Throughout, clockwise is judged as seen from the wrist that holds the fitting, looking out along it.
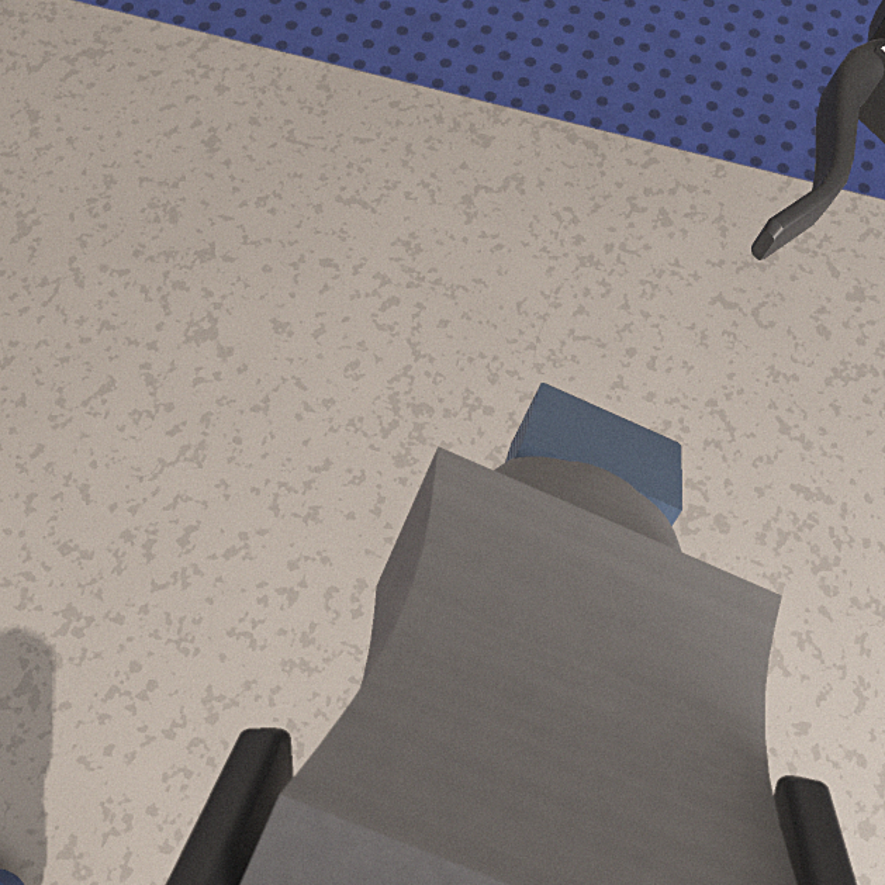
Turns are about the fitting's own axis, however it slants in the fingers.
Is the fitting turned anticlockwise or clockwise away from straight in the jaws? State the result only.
clockwise
